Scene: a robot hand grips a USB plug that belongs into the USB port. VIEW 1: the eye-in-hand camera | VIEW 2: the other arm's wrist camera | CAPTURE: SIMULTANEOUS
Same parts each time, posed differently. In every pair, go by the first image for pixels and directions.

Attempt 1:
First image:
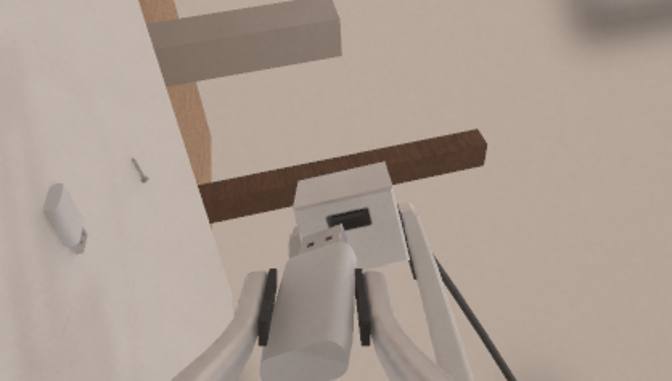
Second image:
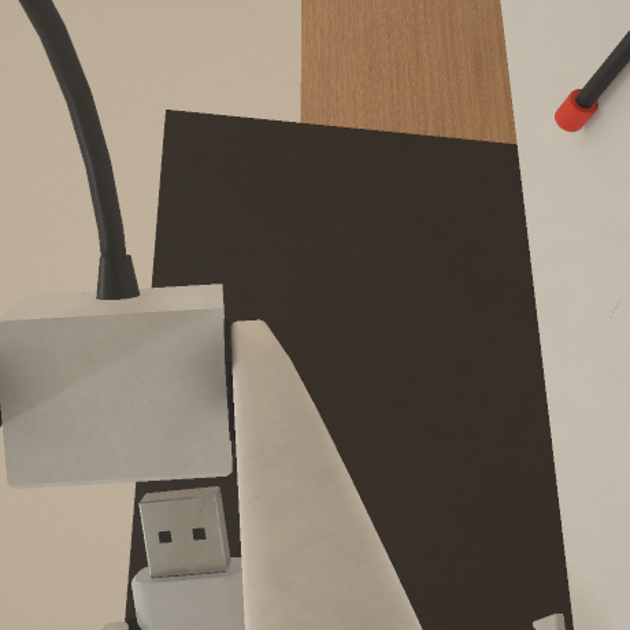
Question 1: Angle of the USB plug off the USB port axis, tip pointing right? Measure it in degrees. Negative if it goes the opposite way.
4
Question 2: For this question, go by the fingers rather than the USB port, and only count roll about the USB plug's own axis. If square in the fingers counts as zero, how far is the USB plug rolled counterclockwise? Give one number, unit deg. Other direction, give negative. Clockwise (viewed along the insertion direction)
22
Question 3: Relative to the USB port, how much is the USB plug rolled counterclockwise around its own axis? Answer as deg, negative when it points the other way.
9

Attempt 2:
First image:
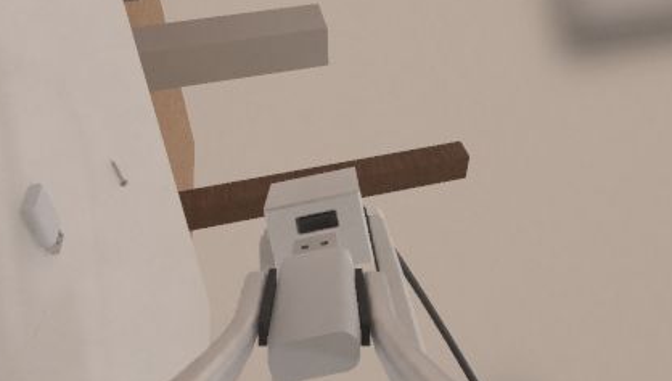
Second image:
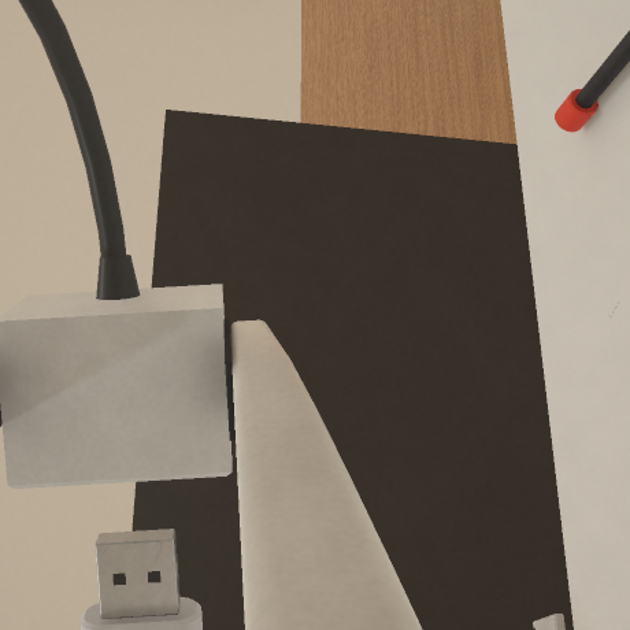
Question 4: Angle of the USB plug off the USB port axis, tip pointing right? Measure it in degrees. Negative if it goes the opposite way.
0
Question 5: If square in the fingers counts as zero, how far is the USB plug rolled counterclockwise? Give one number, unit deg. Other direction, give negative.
12
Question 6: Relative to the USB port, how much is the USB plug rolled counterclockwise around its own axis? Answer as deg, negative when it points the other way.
0

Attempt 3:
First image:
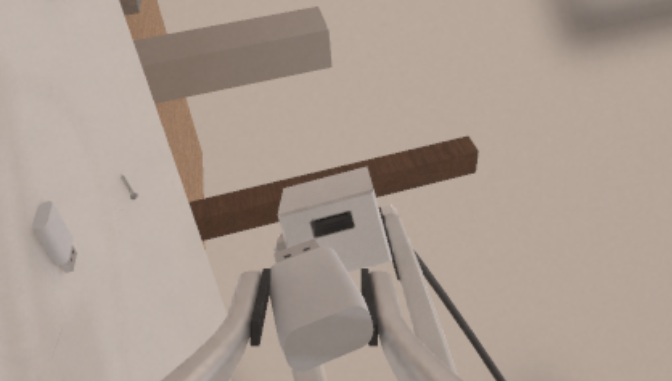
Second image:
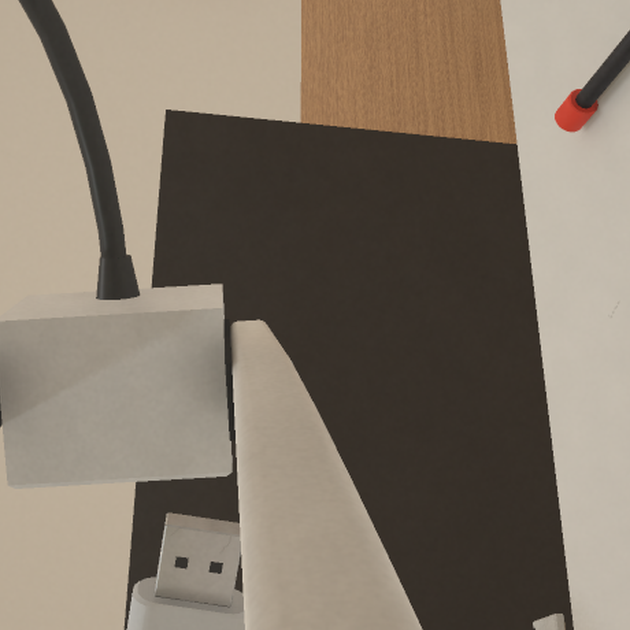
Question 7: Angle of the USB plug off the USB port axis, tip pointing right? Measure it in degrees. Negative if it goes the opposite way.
-11
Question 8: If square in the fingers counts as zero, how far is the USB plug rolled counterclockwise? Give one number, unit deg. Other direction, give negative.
15
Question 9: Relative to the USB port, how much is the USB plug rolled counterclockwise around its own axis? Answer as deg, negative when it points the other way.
0
